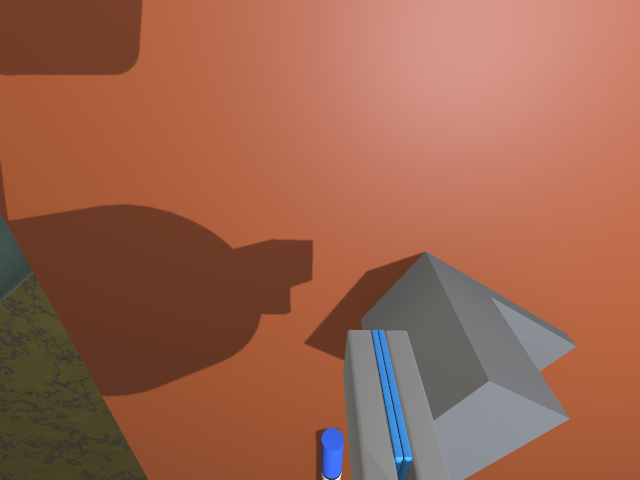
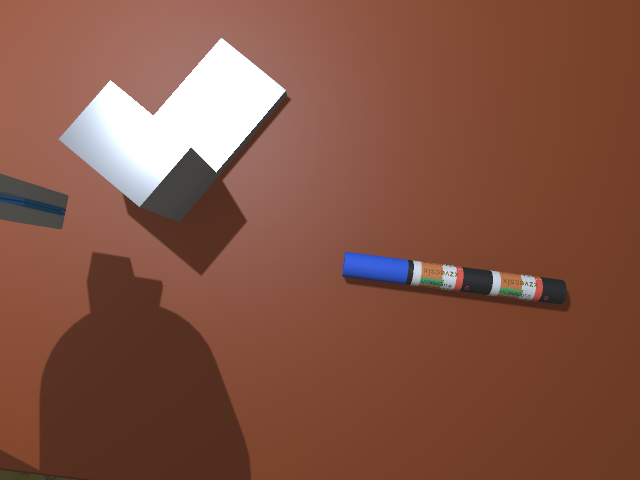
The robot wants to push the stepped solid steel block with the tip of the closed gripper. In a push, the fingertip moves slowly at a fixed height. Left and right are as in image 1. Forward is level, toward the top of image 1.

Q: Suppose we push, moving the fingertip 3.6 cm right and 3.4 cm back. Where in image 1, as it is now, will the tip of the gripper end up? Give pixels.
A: (461, 412)

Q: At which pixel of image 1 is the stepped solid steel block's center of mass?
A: (452, 354)

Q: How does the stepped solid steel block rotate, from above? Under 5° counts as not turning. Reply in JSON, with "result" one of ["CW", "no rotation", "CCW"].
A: {"result": "no rotation"}
